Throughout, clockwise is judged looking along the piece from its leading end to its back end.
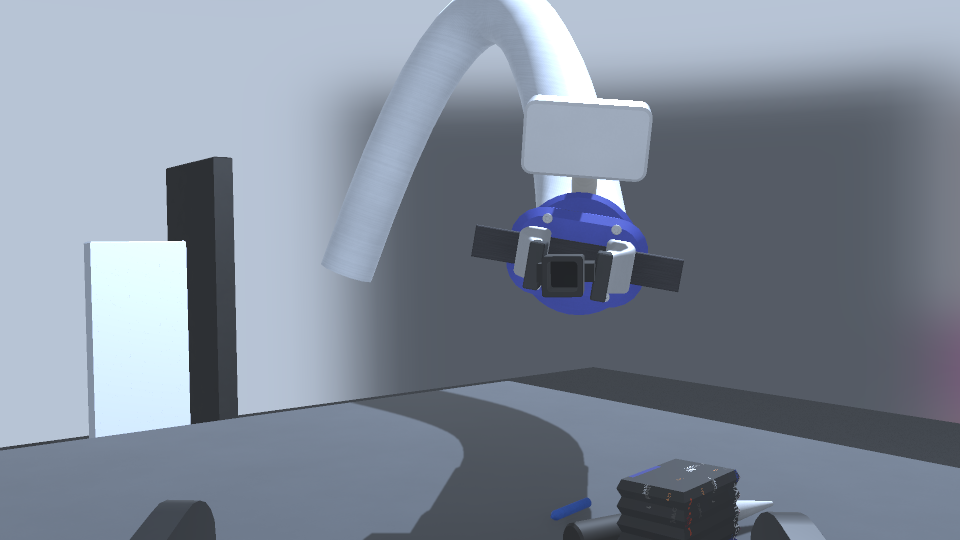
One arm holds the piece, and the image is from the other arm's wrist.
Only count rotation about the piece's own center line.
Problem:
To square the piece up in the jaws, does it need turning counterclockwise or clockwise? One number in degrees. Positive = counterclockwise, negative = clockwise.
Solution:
-10

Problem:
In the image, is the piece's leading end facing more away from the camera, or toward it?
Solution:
toward
